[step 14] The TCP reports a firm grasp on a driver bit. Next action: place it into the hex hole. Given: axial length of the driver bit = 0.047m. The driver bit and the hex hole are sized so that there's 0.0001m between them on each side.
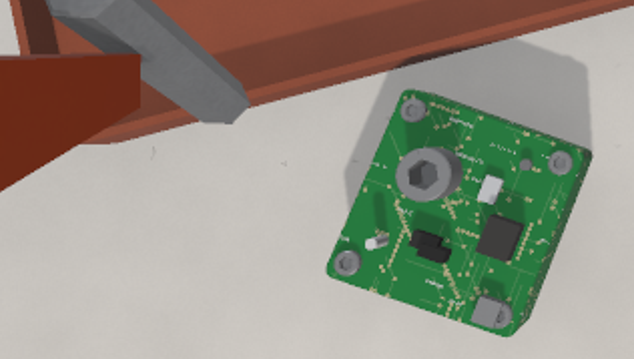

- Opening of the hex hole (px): (423, 174)
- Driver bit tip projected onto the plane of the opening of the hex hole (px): (408, 120)
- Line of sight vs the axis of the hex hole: 19°
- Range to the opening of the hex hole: 24.1 cm

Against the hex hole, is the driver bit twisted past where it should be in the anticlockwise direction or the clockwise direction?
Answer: anticlockwise

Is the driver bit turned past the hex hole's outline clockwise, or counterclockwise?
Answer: counterclockwise

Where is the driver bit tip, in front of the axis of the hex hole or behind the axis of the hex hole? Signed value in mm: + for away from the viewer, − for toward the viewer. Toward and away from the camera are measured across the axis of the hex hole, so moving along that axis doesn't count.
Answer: 5
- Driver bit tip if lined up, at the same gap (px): (245, 191)

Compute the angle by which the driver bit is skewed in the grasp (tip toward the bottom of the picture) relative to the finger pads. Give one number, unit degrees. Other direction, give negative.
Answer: 22
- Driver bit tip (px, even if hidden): (223, 103)

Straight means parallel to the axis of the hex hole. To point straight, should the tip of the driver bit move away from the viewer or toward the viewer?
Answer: toward

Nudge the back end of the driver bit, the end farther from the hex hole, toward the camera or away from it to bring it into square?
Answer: Away from it
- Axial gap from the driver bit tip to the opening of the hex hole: 84 mm

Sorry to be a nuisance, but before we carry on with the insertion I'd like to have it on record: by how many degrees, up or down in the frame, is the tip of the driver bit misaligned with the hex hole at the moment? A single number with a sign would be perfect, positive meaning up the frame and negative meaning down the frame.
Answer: -14°
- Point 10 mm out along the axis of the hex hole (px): (409, 176)
